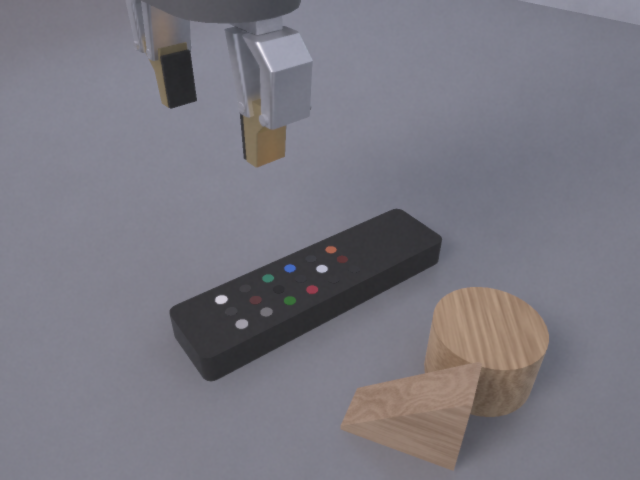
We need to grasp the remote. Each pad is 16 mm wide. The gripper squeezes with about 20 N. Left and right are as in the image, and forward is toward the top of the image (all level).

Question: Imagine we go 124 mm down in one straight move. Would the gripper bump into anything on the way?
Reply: Yes.
